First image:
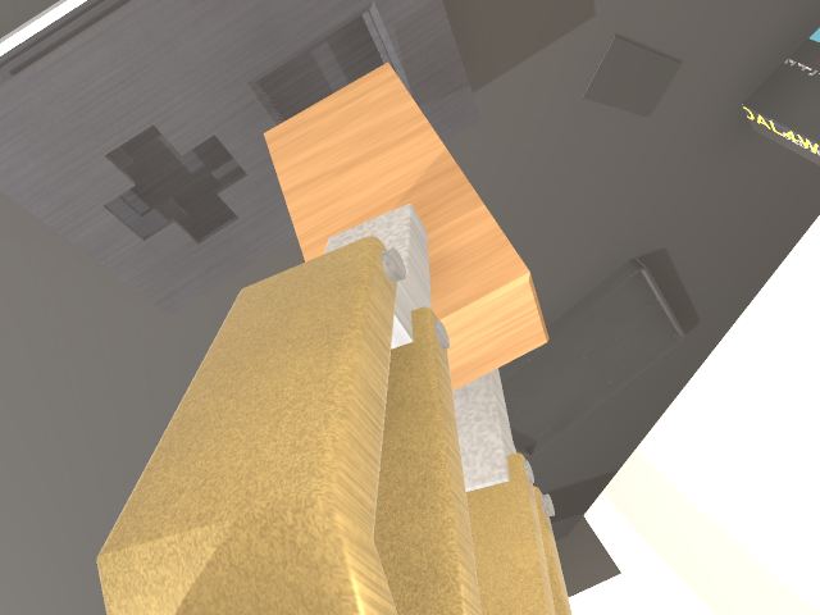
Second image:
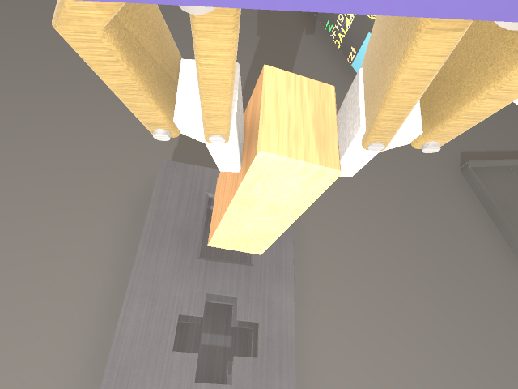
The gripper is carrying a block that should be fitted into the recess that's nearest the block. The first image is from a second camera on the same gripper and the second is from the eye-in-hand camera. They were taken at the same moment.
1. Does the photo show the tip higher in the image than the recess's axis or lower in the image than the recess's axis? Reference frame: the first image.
lower
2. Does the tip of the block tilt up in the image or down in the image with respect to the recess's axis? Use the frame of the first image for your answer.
up
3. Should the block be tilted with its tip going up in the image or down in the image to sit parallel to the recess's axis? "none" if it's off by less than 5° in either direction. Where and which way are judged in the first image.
down
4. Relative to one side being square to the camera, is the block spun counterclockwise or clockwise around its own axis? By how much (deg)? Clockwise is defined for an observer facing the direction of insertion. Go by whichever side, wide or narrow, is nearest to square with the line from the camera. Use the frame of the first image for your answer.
3.3° counterclockwise
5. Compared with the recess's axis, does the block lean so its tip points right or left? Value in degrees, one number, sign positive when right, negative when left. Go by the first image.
+2.9
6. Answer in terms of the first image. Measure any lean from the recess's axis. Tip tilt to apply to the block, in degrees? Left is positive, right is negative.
+2.9°
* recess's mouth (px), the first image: [336, 89]
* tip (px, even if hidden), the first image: [346, 134]
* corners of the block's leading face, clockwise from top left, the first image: [267, 132], [385, 64], [416, 135], [312, 194]
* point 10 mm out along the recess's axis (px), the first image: [345, 101]
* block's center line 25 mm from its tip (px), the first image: [370, 183]
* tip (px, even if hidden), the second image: [237, 216]
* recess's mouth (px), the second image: [229, 227]
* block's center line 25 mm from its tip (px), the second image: [250, 195]
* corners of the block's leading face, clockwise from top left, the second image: [218, 181], [262, 191], [258, 253], [209, 245]
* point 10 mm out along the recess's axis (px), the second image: [232, 219]
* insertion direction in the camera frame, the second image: [-0.24, 0.55, 0.80]
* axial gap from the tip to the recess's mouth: 25.0 mm
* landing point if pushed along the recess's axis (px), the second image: [230, 236]
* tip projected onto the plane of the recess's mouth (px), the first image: [323, 101]
